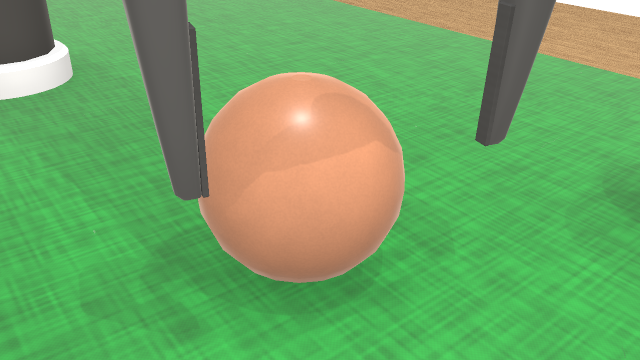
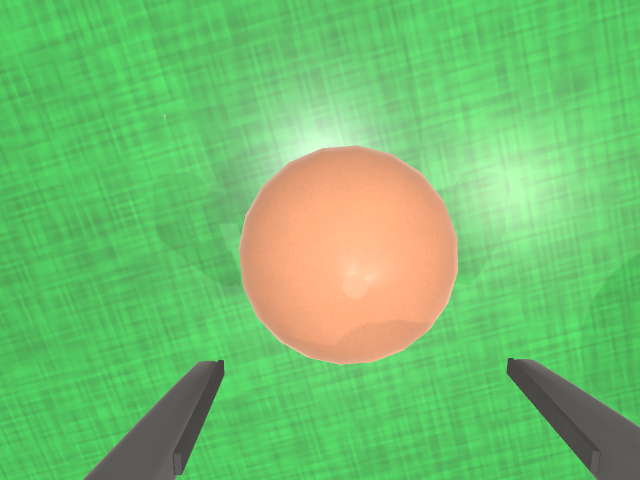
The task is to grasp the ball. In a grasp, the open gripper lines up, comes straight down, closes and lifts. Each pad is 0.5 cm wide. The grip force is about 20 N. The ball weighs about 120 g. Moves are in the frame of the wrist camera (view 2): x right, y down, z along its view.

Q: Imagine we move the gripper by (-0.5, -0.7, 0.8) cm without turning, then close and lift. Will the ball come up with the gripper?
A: No
